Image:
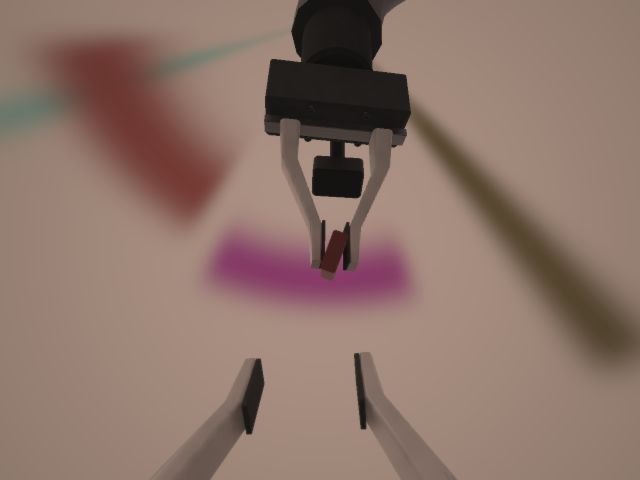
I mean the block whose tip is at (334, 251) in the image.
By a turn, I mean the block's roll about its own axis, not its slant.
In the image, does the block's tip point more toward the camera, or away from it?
Toward
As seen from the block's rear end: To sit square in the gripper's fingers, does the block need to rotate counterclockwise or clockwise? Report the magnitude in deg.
17° clockwise
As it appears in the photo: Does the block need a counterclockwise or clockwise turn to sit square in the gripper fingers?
Counterclockwise
